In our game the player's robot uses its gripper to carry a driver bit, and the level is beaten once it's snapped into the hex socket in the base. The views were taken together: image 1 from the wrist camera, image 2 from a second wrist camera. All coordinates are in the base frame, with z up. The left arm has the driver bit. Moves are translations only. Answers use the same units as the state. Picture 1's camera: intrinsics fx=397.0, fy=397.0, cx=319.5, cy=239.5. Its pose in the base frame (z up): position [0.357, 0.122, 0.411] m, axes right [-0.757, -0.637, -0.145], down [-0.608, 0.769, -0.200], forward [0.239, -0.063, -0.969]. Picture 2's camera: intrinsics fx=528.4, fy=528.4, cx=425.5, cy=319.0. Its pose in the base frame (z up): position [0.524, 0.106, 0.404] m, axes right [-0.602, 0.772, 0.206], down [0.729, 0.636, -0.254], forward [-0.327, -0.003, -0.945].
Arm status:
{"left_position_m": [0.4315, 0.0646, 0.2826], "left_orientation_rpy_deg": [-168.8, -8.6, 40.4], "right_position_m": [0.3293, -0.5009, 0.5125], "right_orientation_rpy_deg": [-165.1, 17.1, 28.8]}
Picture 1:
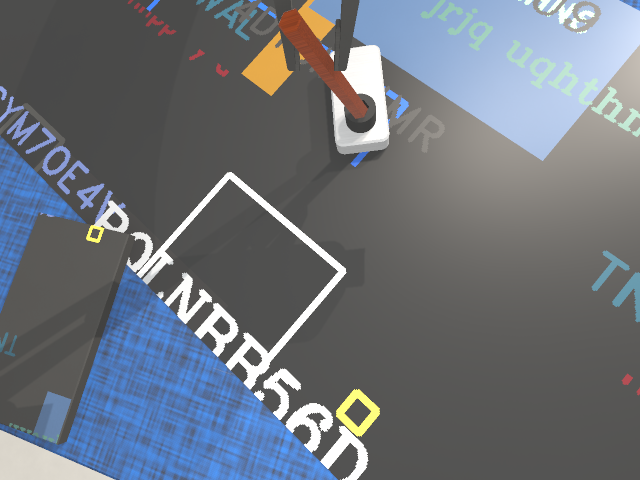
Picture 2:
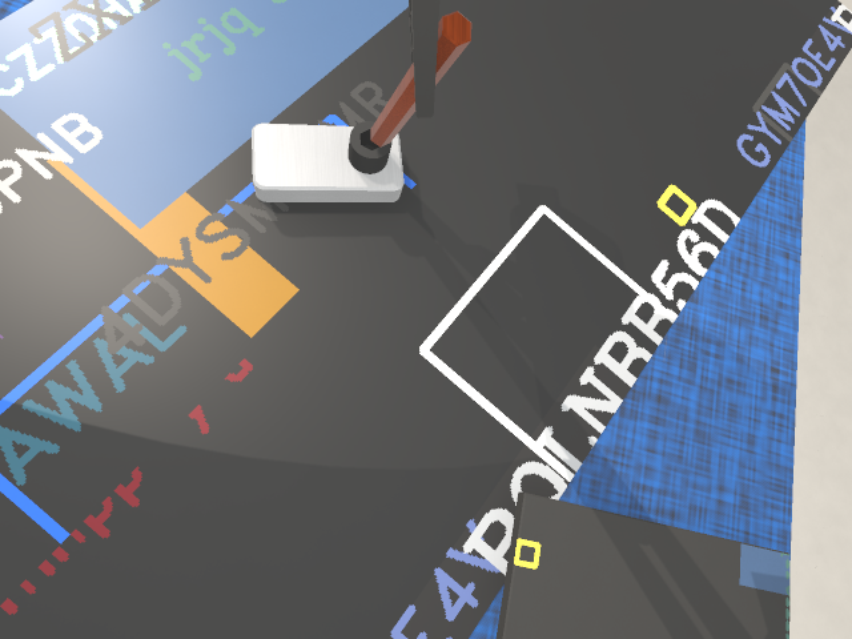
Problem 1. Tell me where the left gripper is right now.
[0.4315, 0.0646, 0.2826]
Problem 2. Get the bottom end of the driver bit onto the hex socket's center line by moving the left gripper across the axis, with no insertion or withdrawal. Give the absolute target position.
[0.4334, 0.0623, 0.2826]
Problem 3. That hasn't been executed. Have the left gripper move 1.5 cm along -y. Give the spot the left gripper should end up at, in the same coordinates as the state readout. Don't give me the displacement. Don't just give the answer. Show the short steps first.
Now at [0.4315, 0.0646, 0.2826]
Move by [0.0000, -0.0150, 0.0000]
x: 0.4315 + 0.0000 = 0.4315
y: 0.0646 - 0.0150 = 0.0496
z: 0.2826 + 0.0000 = 0.2826
Final answer: [0.4315, 0.0496, 0.2826]
